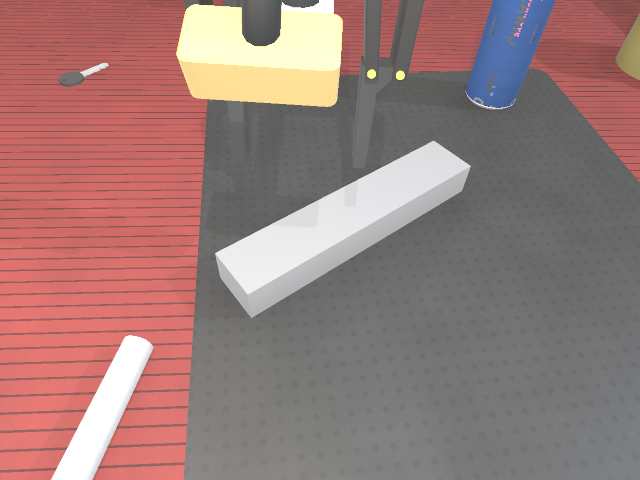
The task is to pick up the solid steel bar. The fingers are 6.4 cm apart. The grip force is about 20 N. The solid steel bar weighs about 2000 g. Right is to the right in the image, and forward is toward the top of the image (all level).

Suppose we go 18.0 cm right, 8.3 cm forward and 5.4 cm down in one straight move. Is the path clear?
Yes
